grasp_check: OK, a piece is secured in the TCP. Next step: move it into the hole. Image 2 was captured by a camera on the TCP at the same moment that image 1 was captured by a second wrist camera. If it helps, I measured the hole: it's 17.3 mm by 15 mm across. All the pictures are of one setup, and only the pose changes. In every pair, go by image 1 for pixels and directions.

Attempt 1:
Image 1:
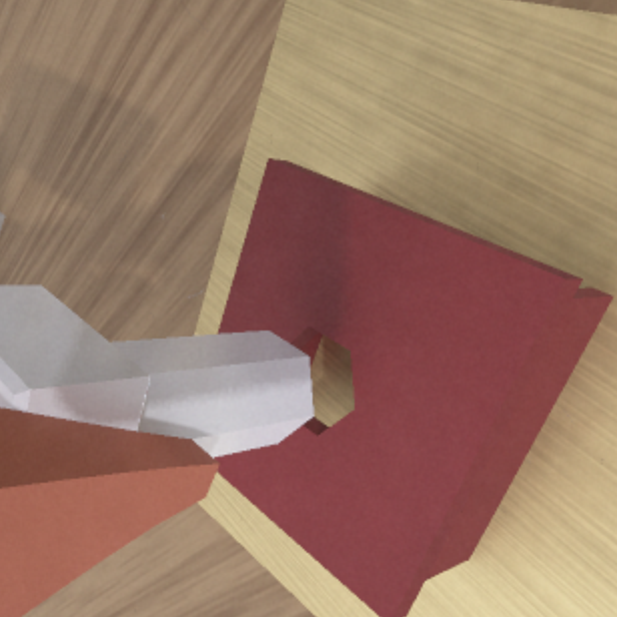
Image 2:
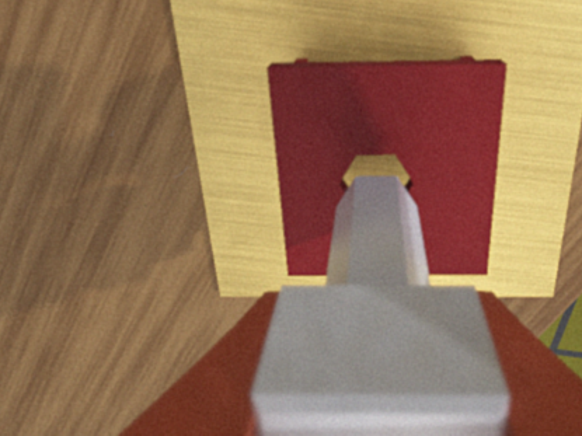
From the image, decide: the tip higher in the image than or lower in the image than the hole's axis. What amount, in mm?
0.0 mm

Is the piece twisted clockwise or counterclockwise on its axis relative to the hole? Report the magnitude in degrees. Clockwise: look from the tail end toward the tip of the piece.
0.0°

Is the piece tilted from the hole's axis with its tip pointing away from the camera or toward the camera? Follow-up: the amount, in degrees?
0.0°

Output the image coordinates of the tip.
(273, 387)

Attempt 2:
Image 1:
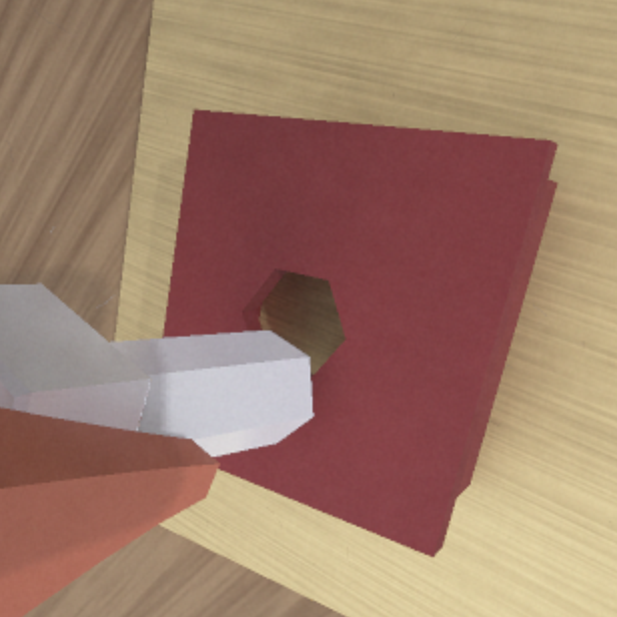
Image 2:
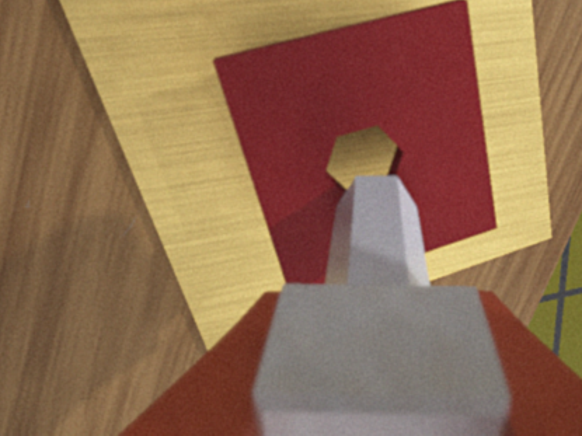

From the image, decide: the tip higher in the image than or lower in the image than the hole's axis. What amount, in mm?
Lower, 8.2 mm

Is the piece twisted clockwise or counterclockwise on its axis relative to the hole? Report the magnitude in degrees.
Clockwise, 11.6°

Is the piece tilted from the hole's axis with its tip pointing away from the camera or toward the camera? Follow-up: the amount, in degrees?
Toward, 13.4°

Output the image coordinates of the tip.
(273, 386)

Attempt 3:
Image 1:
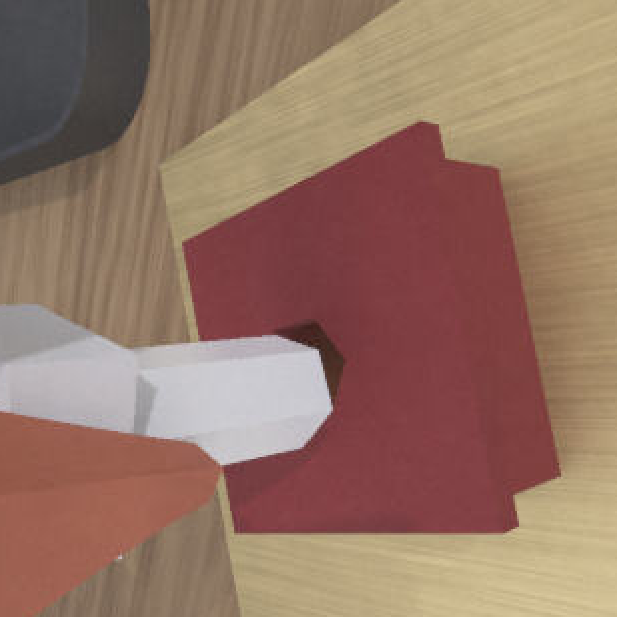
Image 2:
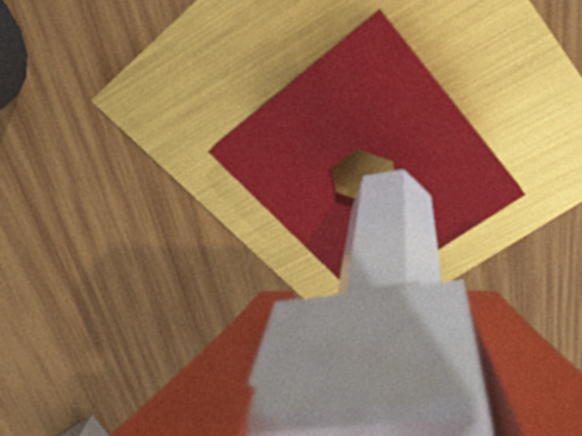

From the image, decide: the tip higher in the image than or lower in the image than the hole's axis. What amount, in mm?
Lower, 2.9 mm

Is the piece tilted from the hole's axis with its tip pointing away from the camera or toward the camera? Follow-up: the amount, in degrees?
Toward, 4.0°

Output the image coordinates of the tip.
(289, 390)
